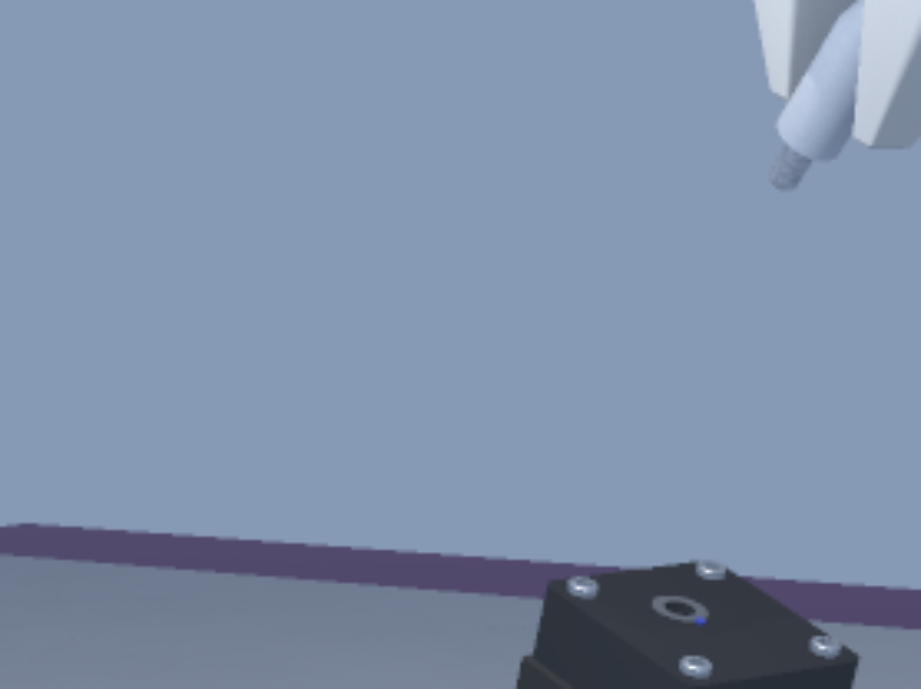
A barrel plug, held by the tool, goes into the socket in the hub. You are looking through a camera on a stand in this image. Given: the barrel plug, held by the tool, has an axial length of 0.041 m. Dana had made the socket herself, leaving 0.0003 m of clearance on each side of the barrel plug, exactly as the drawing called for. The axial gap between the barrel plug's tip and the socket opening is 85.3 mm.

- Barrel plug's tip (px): [780, 182]
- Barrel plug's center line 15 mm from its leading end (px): [819, 119]
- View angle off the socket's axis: 67°
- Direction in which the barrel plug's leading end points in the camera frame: [-0.37, 0.62, 0.69]
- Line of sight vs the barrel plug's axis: 56°
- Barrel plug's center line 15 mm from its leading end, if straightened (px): [799, 99]
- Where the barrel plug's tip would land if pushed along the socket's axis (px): [680, 624]
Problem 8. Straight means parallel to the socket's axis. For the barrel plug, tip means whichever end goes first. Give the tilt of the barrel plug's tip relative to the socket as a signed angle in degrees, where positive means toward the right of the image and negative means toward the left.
-16°
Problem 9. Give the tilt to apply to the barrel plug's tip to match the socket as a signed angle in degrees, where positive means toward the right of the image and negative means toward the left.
+16°
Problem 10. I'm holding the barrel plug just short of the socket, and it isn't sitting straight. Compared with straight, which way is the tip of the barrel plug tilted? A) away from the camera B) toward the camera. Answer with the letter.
A
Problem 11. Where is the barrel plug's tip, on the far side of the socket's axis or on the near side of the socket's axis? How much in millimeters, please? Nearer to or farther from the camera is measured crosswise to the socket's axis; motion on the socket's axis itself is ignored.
Near side, 7.4 mm
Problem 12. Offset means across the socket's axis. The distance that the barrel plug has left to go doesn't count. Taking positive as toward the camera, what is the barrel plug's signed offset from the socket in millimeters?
+7.4 mm
